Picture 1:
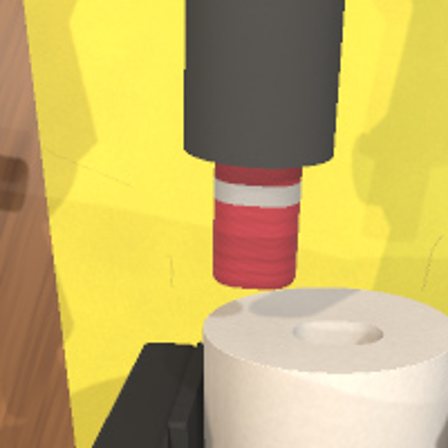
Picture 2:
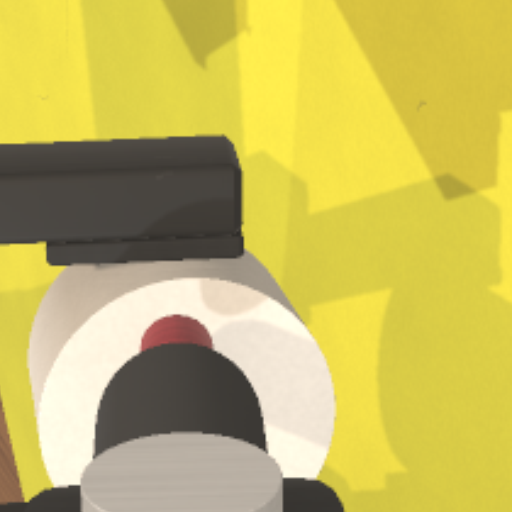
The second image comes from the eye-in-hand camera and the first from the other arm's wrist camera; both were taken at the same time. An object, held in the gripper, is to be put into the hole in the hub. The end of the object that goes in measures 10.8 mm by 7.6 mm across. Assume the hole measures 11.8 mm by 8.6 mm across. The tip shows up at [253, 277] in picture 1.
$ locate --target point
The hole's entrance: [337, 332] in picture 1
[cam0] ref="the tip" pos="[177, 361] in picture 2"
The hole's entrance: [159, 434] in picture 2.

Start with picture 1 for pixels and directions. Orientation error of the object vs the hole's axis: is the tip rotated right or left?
left
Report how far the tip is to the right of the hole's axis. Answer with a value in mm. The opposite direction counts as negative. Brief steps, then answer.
Tip at [253, 277], hole at [337, 332]
Gap along the axis ≈ 6.7 mm
Pushed straight in, it lands at [253, 326]
Its miss has a component of 84.2 px left
Scale that way ≈ 7.71 px/mm
Offset = 84.2 / 7.71 = 10.9 mm
=> -10.9
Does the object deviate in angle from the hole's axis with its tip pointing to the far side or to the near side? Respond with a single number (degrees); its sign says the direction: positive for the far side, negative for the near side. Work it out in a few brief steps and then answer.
If it were straight, the object would be seen about 74° from end-on
It's seen about 66° from end-on
Its rear end leans 74 - 66 = 8° to the near side, so its tip points to the far side
=> 8
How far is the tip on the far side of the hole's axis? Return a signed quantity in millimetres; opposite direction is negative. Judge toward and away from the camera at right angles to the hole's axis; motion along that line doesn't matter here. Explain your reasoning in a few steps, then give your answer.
Picture 1: tip at [253, 277], hole at [337, 332]
Picture 2: tip at [177, 361], hole at [159, 434]
Let g be the gap along the axis, d the offset away from picture 1's camera, and s the offset to the right in picture 1
s ≈ -10.9 mm
In picture 1 it looks 6.7 mm out along the axis: 0.94 g + 0.34 d + 0.02 s = 6.7
In picture 2 it looks 4.2 mm across the axis (right is positive): 0.98 d - 0.21 s = 4.2
Solving: g = 6.7 mm, d = 2.0 mm
=> 2.0
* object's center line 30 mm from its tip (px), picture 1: [263, 40]
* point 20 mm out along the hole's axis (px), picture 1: [341, 179]
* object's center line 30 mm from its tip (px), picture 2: [181, 497]
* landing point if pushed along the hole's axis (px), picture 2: [168, 340]
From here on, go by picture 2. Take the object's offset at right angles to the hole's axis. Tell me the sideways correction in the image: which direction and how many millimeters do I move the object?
Left, 4.5 mm
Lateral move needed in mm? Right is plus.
-4.5 mm
